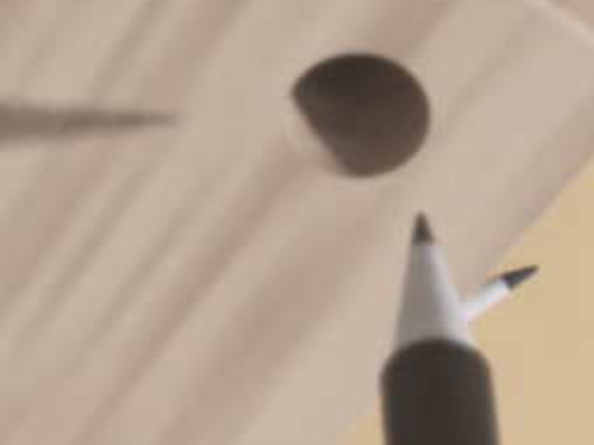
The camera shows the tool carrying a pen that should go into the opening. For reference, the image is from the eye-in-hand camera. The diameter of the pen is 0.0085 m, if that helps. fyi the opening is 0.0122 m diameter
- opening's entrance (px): [357, 117]
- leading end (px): [420, 216]
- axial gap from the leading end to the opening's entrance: 12.9 mm
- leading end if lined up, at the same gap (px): [369, 221]
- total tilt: 2°
